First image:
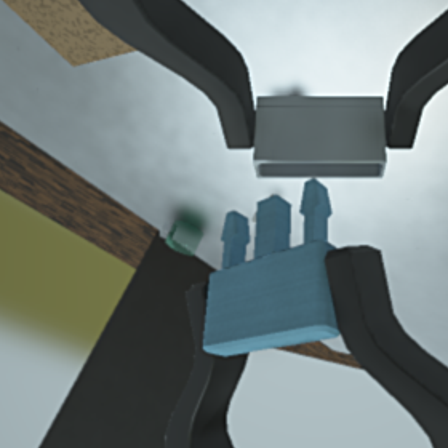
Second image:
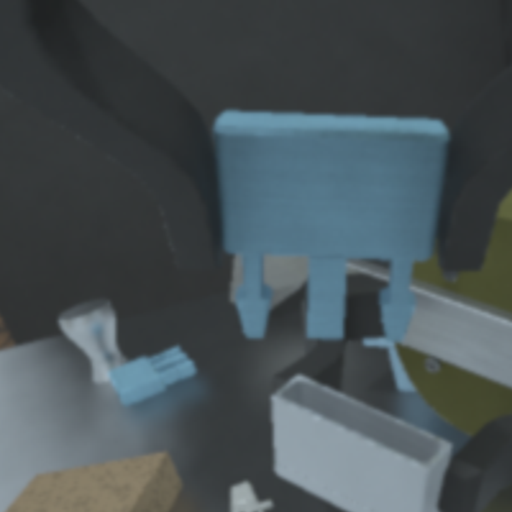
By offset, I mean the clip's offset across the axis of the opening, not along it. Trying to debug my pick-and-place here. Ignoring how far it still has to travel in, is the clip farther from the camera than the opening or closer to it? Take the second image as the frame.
Farther

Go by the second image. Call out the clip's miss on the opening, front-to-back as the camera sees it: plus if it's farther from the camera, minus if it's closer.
+11.8 mm

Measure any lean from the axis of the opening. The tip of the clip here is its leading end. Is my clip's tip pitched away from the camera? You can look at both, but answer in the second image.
No.

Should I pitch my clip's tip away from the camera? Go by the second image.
Yes.

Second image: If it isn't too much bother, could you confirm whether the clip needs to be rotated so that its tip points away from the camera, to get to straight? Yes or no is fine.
Yes

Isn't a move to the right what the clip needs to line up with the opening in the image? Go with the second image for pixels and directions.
Yes

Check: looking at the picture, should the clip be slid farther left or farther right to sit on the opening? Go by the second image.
Farther right

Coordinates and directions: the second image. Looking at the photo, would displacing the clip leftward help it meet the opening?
No

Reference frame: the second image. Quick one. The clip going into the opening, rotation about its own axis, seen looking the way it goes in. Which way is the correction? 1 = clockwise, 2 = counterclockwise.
1

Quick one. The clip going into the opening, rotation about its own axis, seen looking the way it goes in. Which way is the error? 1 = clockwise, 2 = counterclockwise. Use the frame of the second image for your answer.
2
